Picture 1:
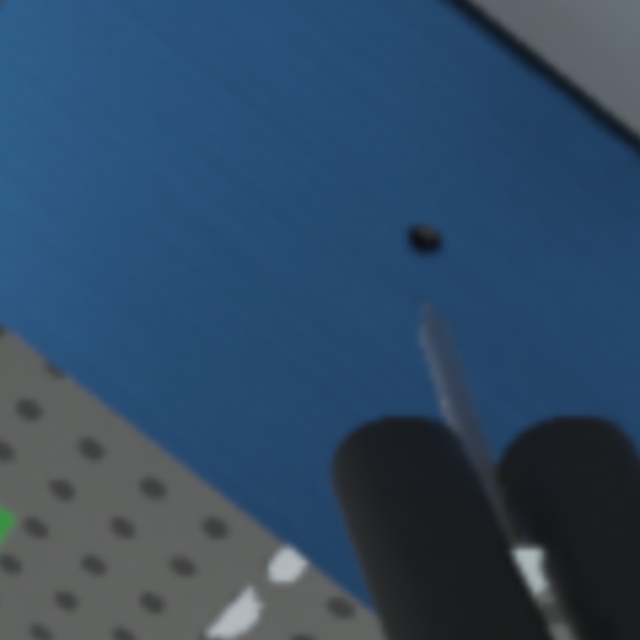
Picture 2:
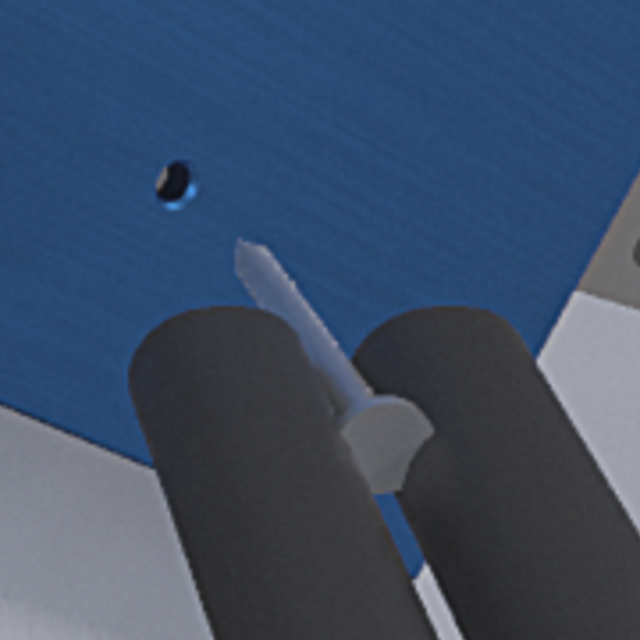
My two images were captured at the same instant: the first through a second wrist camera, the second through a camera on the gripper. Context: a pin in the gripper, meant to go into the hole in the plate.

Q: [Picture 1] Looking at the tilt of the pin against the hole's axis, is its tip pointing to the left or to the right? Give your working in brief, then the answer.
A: Tip at (425, 303)
20 mm back along its center line: (473, 445)
If it were straight, that would be at (367, 433)
The difference has a component of 101.8 px to the right
At about 11.92 px/mm, that's 101.8 / 11.92 = 8.5 mm
Its rear end leans asin(8.5 / 20) = 25° that way, so its tip points to the left
=> Left
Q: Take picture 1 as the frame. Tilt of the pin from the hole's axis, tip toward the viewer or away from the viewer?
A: Away
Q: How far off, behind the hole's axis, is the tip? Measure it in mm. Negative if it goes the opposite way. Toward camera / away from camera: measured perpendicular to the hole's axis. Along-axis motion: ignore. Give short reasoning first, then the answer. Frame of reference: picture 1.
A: Picture 1: tip at (425, 303), hole at (423, 242)
Picture 2: tip at (238, 243), hole at (177, 184)
Let g be the gap along the axis, d the offset away from picture 1's camera, and s the offset to the right in picture 1
s ≈ 2.6 mm
In picture 1 it looks 5.2 mm out along the axis: 0.59 g + 0.81 d - 0.01 s = 5.2
In picture 2 it looks 5.8 mm out along the axis: 0.69 g - 0.22 d - 0.7 s = 5.8
Solving: g = 10.6 mm, d = -1.3 mm
=> -1.3
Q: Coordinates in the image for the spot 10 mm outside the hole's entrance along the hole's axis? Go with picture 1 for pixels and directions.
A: (396, 299)
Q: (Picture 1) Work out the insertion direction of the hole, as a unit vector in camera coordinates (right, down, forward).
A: [0.43, -0.62, 0.65]
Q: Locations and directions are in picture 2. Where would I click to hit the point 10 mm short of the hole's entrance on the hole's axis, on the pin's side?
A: (263, 222)
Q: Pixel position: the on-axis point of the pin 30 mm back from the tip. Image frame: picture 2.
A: (358, 411)
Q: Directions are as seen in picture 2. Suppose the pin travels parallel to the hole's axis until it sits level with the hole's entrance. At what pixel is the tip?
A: (147, 201)
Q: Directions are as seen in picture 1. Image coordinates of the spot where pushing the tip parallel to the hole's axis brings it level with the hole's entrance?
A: (453, 241)
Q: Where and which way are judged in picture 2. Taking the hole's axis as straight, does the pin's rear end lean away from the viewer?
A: No
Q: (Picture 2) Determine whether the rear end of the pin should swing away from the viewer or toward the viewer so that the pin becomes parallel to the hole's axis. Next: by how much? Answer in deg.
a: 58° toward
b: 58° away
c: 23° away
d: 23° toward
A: c
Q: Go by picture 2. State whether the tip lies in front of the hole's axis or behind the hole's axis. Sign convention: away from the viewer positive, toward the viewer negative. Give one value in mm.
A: -2.1
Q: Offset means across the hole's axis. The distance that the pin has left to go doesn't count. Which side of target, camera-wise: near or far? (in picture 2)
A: Near.
